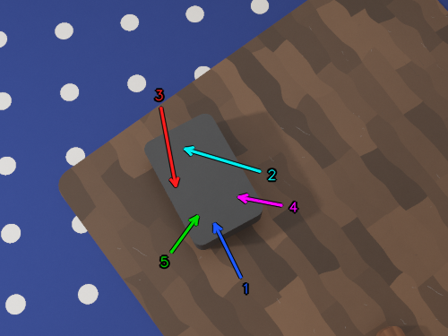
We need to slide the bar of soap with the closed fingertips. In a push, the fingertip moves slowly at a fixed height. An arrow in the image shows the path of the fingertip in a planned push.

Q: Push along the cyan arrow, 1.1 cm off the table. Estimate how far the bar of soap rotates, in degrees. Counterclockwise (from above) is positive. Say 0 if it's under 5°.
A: 31
